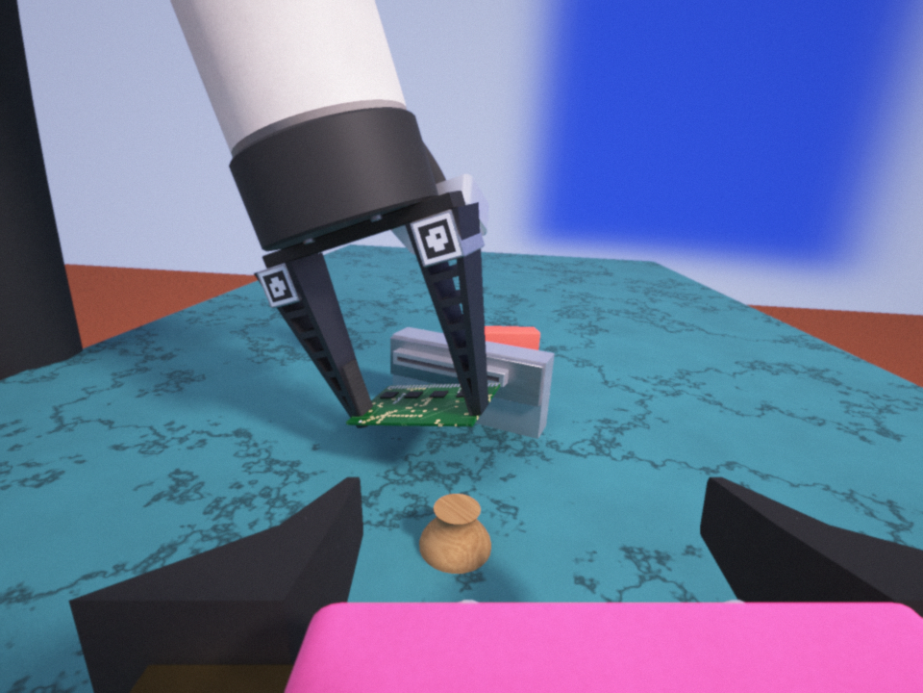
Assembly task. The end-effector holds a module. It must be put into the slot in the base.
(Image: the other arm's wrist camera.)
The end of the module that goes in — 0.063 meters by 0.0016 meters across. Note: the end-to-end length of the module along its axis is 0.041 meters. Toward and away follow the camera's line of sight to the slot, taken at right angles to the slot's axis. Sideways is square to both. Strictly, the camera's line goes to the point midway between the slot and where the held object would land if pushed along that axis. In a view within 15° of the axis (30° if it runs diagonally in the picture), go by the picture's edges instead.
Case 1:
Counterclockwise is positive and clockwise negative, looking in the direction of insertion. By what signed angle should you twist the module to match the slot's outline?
-13°
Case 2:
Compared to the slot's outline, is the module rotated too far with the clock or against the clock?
against
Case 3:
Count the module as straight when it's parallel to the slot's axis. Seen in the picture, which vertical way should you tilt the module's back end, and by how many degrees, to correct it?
Up, 5°
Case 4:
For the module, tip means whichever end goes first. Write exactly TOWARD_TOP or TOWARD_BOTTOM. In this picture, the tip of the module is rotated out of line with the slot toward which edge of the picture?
TOWARD_TOP
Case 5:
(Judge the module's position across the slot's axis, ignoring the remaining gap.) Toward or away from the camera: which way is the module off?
Toward the camera
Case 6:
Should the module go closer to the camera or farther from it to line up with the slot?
Farther
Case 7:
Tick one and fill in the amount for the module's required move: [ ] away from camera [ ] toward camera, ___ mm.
Away from camera, 8.2 mm
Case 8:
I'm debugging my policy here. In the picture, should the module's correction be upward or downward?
Upward
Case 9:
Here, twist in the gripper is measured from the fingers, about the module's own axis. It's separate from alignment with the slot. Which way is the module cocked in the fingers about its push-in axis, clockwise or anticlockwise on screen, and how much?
clockwise, 6°
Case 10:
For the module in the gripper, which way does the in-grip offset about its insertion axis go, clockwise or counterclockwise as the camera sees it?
clockwise
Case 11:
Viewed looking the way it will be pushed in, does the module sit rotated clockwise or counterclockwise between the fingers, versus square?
clockwise
